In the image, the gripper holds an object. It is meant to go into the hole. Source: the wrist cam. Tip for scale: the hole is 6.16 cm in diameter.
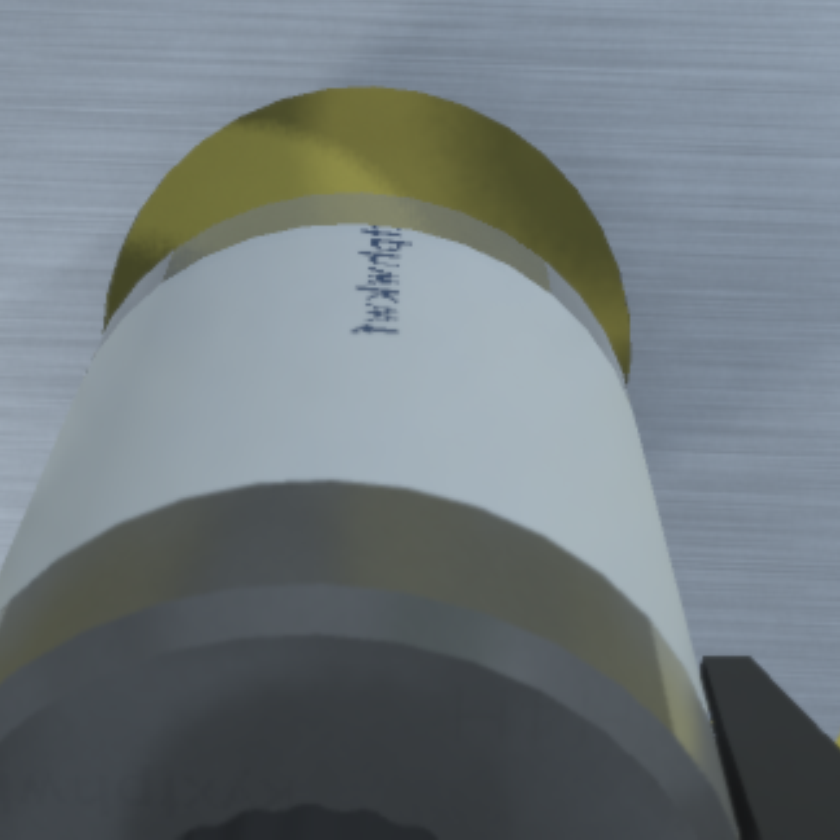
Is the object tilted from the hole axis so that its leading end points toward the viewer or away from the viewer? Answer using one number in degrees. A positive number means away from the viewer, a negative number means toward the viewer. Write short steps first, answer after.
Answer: If it were straight, the object would be seen about 20° from end-on
It's seen about 31° from end-on
Its back end leans 31 - 20 = 11° away from the viewer, so its leading end points toward the viewer
Final answer: -11

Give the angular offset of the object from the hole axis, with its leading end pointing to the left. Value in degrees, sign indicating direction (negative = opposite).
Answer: 3

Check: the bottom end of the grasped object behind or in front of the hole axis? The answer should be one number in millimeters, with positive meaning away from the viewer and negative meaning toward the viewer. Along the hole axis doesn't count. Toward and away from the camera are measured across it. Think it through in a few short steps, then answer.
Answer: Leading end at [356, 439], hole at [366, 349]
Gap along the axis ≈ 18.5 mm
Pushed straight in, it lands at [365, 383]
Its miss has a component of 34.2 px away from the viewer
Scale that way ≈ 8.37 px/mm
Offset = 34.2 / 8.37 = 4.1 mm
Final answer: 4.1

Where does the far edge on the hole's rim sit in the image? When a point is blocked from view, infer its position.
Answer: [324, 598]

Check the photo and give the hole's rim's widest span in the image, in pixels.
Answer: 528 px

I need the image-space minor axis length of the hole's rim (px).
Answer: 512 px

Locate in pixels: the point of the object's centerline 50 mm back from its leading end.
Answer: [328, 806]

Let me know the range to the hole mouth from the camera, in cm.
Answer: 18.1 cm
